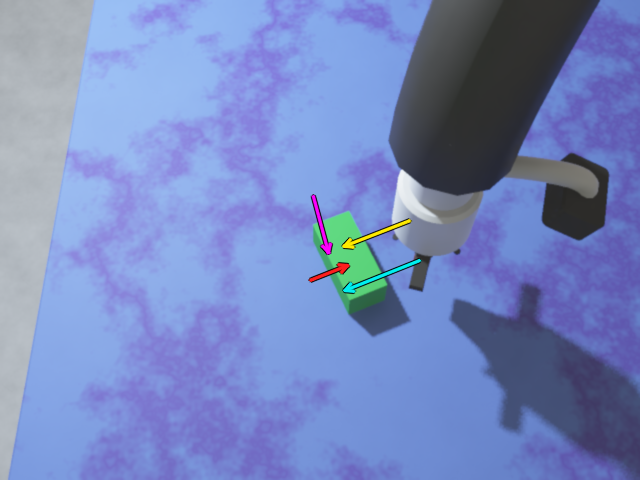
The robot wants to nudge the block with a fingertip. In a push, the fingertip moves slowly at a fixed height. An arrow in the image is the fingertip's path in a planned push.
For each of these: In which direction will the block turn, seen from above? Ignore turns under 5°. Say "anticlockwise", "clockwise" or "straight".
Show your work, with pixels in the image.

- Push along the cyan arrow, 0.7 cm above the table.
Center of mass: (348, 262)
Path: (419, 260) to (344, 290)
Looking along the push, its line passes 1.8 cm left of the center of mass.
Pushing on the left turns it clockwise.
Answer: clockwise
